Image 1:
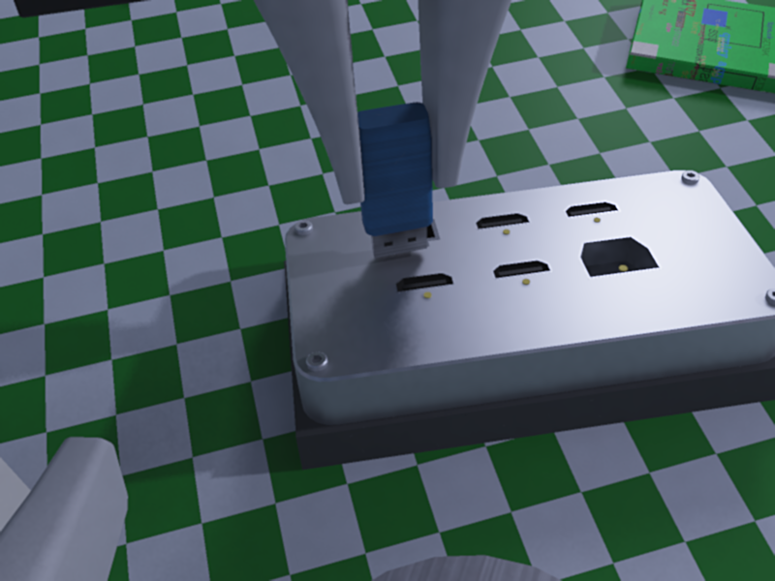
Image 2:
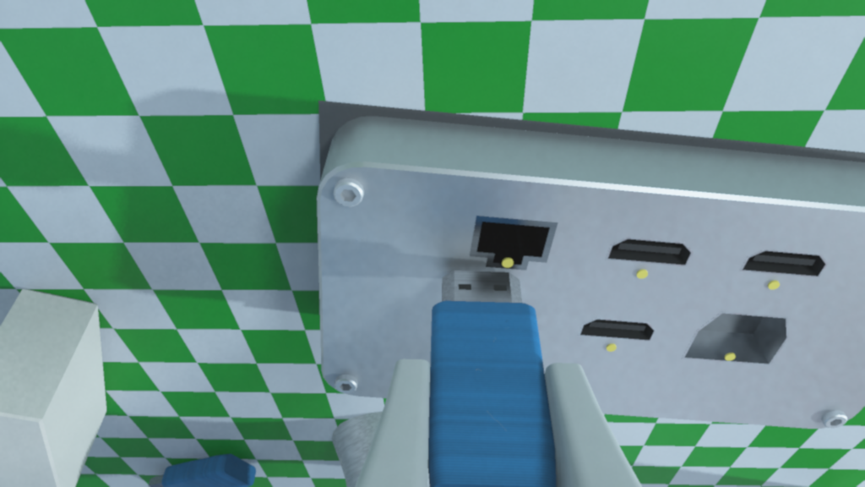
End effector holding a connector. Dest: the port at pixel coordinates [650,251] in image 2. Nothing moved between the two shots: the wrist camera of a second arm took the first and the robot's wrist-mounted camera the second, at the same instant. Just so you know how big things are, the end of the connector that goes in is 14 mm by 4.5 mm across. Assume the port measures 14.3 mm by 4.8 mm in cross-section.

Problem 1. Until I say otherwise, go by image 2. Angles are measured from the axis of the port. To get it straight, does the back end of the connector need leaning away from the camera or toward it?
Toward the camera
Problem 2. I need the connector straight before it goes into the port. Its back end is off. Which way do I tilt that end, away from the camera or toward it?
Toward the camera.
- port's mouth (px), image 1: (501, 220)
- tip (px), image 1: (398, 248)
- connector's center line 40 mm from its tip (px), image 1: (391, 118)
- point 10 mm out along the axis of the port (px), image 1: (503, 190)
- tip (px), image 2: (480, 279)
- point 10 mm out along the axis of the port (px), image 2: (666, 290)
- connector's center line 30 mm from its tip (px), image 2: (488, 425)
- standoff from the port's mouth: 1.9 mm
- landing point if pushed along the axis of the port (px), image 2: (480, 272)
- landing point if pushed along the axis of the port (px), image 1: (399, 253)
